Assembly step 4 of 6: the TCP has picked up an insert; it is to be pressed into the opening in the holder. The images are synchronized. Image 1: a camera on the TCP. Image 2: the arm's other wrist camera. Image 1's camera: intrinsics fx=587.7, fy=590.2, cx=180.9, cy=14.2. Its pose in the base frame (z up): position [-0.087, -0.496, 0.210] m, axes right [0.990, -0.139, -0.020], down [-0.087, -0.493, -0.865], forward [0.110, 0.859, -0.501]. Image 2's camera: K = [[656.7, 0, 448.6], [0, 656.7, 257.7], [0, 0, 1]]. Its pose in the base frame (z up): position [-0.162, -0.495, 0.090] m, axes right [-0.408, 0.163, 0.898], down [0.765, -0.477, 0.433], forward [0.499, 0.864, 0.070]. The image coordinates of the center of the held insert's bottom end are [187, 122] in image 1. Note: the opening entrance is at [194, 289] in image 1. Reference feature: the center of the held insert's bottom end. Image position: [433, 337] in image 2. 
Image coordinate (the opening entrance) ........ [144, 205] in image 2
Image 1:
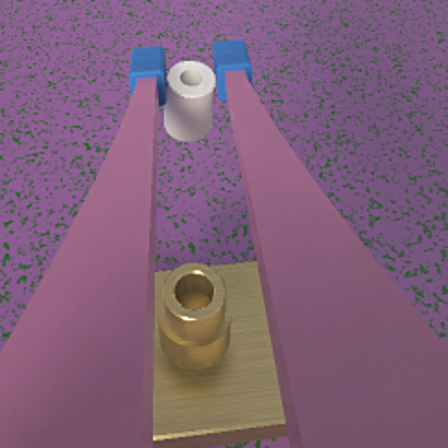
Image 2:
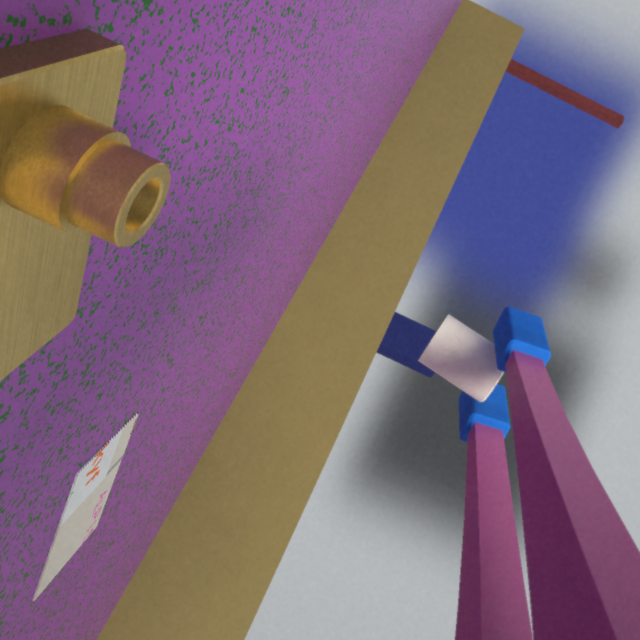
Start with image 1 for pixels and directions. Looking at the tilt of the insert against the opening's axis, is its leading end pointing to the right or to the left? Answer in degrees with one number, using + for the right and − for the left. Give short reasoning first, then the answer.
Leading end at [187, 122]
10 mm back along its center line: [189, 97]
If it were straight, that would be at [186, 93]
The difference has a component of 2.8 px to the right
At about 3.84 px/mm, that's 2.8 / 3.84 = 0.7 mm
Its rear end leans asin(0.7 / 10) = 4° that way, so its leading end points to the left
Answer: -4
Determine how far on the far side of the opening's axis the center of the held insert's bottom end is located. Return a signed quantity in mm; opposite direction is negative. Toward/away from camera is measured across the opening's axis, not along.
0.0
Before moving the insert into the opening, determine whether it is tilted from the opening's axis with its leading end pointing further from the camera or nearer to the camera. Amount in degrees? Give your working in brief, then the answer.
If it were straight, the insert would be seen about 50° from end-on
It's seen about 40° from end-on
Its rear end leans 50 - 40 = 10° nearer to the camera, so its leading end points further from the camera
Answer: Further, 10 deg
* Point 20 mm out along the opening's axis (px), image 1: [193, 249]
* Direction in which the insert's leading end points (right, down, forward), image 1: [-0.05, 0.77, 0.64]
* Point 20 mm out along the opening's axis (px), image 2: [227, 244]
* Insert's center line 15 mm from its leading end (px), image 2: [488, 373]
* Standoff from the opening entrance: 71.1 mm
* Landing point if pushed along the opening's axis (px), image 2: [146, 201]
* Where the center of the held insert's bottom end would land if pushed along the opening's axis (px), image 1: [190, 289]
